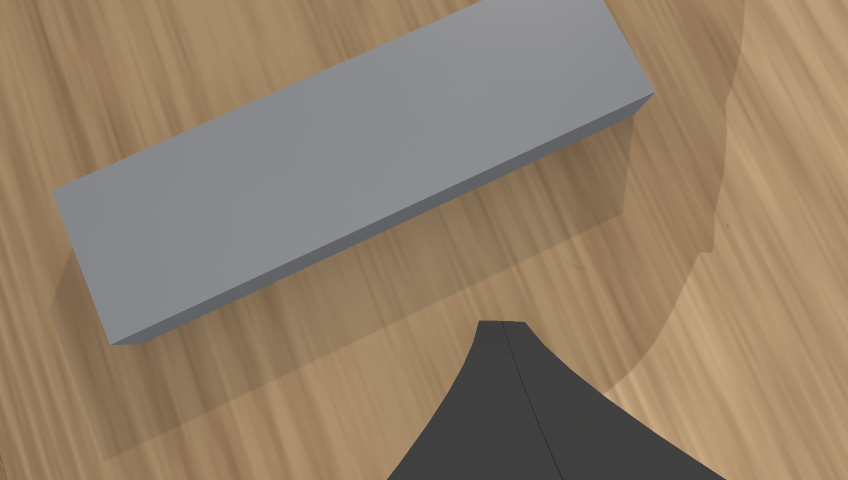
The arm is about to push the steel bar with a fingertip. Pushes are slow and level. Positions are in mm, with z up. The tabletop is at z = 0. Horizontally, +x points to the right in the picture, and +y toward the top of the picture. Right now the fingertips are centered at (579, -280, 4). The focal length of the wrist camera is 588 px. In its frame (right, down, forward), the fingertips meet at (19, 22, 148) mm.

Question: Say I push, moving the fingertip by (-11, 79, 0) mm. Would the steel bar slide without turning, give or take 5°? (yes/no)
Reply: no

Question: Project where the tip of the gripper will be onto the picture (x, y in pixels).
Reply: (456, 37)

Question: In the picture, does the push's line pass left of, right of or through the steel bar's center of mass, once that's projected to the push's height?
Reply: Right of it

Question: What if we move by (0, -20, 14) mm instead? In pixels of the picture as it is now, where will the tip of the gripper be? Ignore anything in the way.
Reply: (510, 417)
